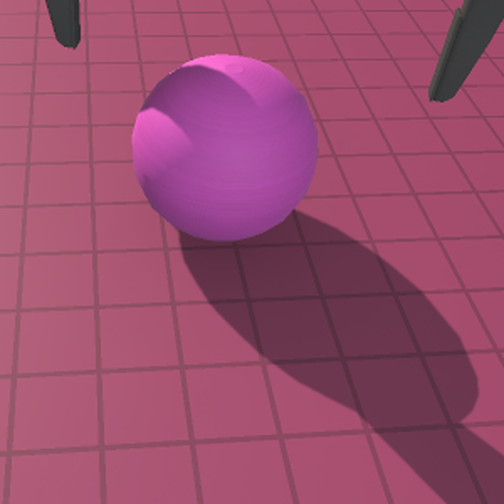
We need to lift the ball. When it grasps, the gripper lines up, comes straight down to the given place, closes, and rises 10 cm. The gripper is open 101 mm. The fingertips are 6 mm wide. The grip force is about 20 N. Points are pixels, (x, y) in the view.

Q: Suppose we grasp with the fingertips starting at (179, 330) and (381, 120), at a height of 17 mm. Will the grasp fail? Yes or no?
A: Yes
